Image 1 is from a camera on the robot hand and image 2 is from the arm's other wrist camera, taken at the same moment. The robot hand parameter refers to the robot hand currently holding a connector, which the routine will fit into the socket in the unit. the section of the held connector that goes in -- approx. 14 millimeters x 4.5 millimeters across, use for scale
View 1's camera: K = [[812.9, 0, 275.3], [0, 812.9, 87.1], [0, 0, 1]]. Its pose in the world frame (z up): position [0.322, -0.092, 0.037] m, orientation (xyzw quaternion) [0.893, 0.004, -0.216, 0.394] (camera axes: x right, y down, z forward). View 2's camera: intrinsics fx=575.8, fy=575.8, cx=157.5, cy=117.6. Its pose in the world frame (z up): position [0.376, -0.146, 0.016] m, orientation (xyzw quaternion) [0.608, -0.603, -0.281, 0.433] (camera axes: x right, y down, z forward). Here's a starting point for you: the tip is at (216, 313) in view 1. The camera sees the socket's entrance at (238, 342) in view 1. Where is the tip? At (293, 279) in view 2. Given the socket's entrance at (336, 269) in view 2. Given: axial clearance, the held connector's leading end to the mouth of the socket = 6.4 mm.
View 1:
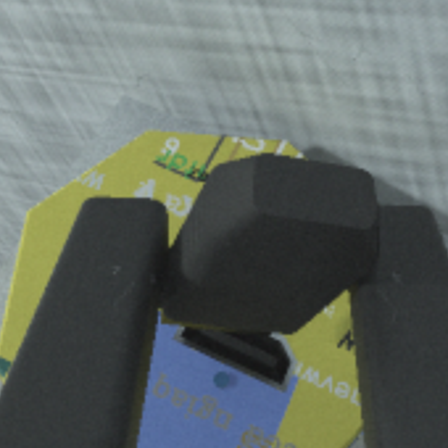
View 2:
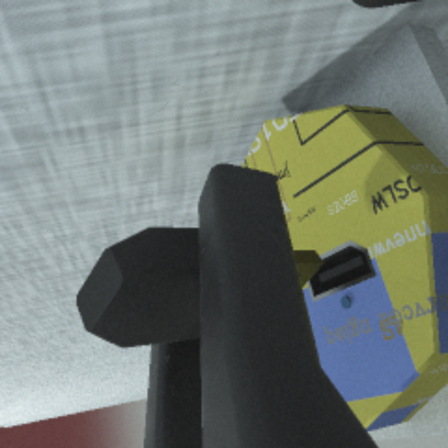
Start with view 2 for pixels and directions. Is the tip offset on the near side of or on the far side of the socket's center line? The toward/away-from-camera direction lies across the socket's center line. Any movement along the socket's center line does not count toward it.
Far side

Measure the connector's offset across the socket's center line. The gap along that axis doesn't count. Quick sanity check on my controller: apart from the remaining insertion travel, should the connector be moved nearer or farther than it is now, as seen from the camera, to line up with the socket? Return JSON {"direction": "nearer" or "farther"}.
{"direction": "nearer"}

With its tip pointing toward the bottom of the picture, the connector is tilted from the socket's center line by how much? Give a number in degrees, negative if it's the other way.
+1

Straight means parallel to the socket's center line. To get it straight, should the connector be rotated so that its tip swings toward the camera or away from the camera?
Toward the camera

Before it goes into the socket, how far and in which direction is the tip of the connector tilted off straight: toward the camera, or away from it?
11° away from the camera

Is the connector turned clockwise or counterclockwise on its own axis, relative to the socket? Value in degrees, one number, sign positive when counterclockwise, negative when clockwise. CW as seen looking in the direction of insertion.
+22

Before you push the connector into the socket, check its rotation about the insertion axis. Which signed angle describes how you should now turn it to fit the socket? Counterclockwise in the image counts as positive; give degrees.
-22°
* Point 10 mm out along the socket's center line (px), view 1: (245, 314)
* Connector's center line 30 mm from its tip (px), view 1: (285, 226)
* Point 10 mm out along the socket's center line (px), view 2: (289, 273)
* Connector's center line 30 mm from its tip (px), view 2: (152, 287)
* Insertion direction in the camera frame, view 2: [0.89, 0.05, 0.44]
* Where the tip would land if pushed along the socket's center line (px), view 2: (322, 276)
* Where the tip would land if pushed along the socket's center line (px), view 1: (213, 331)

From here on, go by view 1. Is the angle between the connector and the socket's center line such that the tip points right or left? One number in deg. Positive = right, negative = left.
-10

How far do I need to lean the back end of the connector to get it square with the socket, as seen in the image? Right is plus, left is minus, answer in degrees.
-10°

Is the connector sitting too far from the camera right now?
Yes
